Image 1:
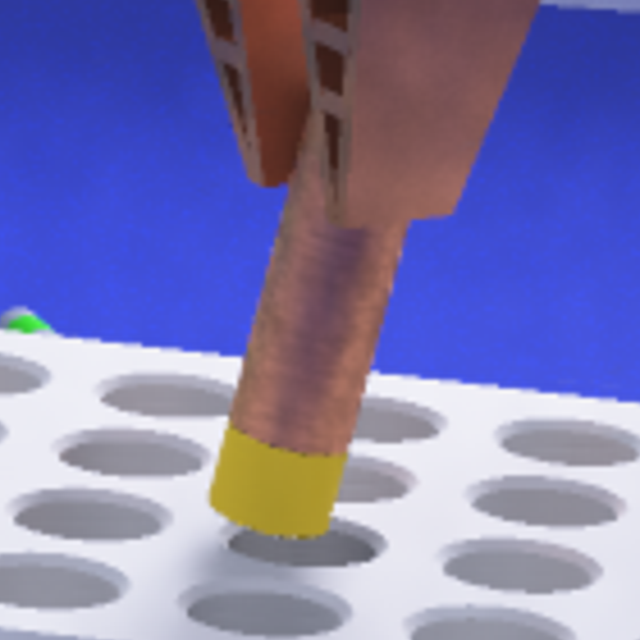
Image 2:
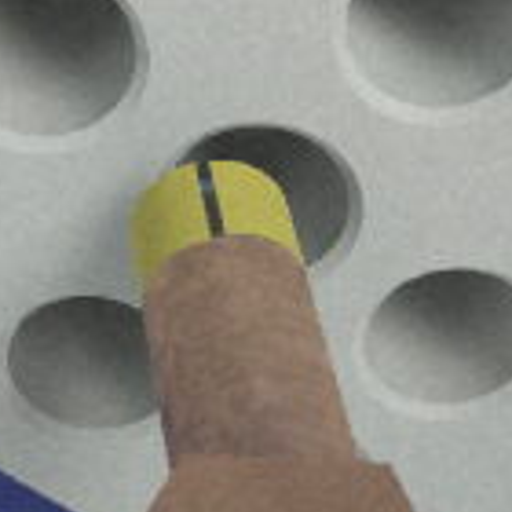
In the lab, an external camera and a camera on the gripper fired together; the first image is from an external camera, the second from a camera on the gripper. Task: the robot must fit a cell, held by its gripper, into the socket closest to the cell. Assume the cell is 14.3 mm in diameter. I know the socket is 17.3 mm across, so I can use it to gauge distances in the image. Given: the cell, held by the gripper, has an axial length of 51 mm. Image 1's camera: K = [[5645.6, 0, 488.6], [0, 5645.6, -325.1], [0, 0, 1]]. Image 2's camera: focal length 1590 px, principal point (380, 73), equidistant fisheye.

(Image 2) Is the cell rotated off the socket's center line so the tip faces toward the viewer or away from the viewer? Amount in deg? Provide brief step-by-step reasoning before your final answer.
If it were straight, the cell would be seen about 35° from end-on
It's seen about 41° from end-on
Its rear end leans 41 - 35 = 6° away from the viewer, so its tip points toward the viewer
Answer: 6 degrees toward
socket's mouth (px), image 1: (302, 539)
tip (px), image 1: (266, 516)
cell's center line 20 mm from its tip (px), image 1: (310, 352)
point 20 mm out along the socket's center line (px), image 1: (315, 371)
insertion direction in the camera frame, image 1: [-0.08, 0.98, 0.16]
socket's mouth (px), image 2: (256, 213)
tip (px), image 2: (208, 220)
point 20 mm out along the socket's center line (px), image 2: (260, 354)
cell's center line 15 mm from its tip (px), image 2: (234, 337)
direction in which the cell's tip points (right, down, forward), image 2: [-0.22, -0.57, 0.79]
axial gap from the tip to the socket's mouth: 2.9 mm
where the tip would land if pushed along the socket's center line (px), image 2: (208, 202)
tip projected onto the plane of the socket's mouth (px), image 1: (265, 540)

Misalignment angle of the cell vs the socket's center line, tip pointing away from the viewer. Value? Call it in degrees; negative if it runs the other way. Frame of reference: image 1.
0
